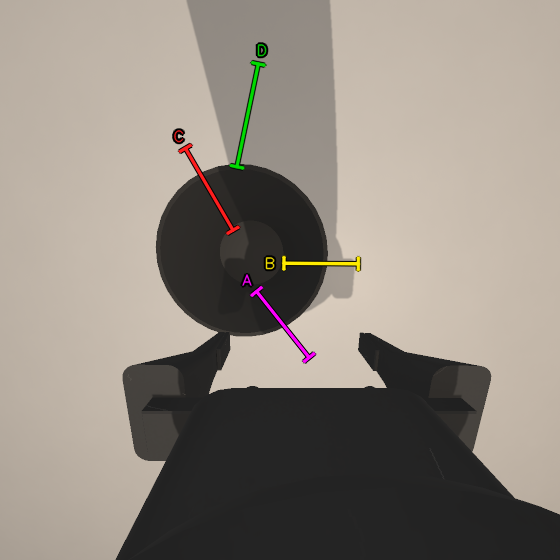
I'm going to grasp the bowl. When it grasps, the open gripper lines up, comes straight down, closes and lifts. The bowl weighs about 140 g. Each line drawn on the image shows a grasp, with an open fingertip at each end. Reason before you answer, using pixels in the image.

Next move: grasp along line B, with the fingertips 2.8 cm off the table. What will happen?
Open fingertips: [283, 263] and [358, 263]
Way in: clear.
The fingers overlap it by 3.2 cm from their tips.
Width at the pads: 2.2 cm
Once gripped, the pads press on it about 20° from head-on.
Weight: about 140 g
Center of mass: [248, 254], 5.9 cm horizontally from the middle of where it's gripped
That's more twist than the pads can resist.
Answer: It swings in the fingers, since they grip too far from its center of mass.
